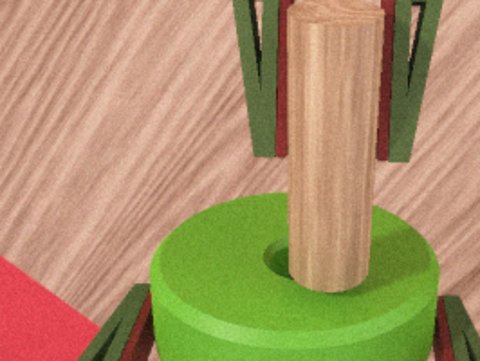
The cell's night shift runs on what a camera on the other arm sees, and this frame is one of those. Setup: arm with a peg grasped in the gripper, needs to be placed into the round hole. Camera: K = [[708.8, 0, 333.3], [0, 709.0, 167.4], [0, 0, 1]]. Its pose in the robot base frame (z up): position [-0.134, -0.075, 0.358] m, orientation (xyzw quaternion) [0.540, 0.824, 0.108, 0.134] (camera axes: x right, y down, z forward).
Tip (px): (328, 266)
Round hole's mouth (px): (309, 256)
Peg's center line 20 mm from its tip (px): (331, 163)
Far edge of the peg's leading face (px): (328, 243)
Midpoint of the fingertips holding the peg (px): (331, 156)
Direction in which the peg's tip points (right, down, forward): [-0.03, 0.87, 0.49]
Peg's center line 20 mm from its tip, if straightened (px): (332, 158)
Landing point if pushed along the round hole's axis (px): (328, 279)
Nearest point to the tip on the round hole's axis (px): (309, 243)
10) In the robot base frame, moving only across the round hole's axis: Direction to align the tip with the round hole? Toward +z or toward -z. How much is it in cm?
-z, 0.72 cm
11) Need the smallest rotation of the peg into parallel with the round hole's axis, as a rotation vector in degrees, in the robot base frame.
[2, -5, 0]
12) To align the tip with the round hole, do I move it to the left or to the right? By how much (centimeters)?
Left, 0.35 cm
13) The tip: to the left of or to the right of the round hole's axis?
Right
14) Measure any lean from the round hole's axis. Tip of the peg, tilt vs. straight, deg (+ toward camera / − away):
-5°
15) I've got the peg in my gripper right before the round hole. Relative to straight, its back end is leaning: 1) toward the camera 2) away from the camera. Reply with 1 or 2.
1
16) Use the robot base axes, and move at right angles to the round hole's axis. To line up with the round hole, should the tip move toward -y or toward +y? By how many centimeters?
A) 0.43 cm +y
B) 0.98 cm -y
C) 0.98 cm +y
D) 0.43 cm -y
D
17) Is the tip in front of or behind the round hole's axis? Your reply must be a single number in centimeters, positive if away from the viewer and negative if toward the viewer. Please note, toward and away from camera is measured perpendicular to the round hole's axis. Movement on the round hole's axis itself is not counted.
-0.77
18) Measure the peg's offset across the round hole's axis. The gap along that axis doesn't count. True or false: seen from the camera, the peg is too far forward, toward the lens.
True
